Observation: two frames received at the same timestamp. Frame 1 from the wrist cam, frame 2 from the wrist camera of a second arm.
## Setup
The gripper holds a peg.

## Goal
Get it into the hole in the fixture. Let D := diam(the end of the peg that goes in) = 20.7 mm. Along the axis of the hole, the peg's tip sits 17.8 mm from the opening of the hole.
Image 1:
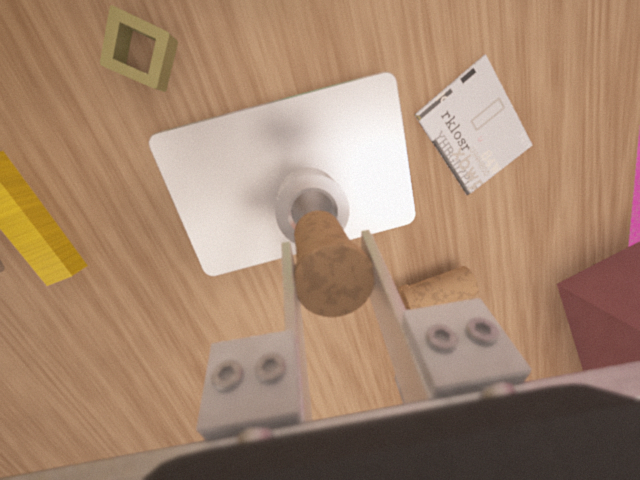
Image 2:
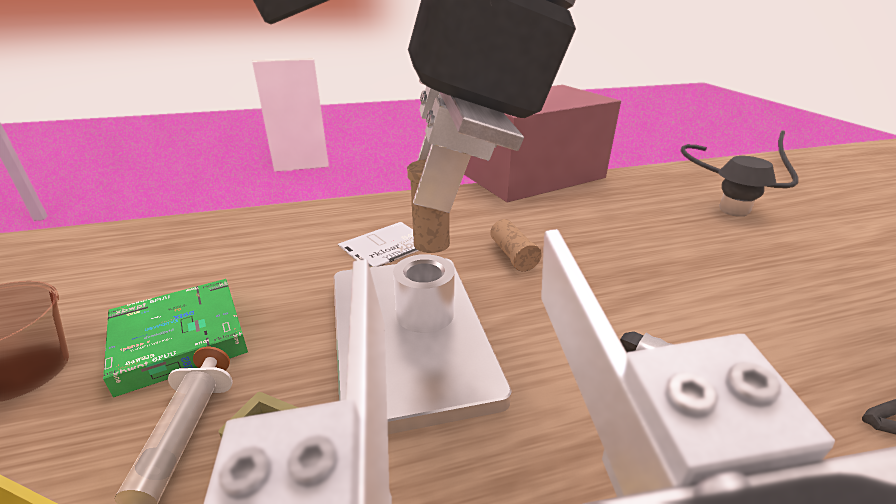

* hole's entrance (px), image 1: x=312, y=212
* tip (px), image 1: x=318, y=233
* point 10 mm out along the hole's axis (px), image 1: x=314, y=218
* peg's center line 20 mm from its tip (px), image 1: x=323, y=250
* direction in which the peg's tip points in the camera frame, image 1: [-0.11, -0.32, 0.94]
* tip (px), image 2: x=431, y=243
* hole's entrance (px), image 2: x=424, y=270
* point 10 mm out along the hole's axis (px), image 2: x=423, y=256
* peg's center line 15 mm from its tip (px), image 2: x=431, y=220
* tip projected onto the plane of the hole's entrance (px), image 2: x=432, y=269
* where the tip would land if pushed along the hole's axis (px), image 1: x=314, y=222
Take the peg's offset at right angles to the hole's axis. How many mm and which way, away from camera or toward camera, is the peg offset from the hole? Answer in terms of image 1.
4.8 mm away from the camera.
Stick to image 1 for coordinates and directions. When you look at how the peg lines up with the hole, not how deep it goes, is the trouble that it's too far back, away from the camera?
Yes
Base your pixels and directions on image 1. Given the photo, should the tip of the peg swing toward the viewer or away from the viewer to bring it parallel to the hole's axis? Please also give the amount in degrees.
0°
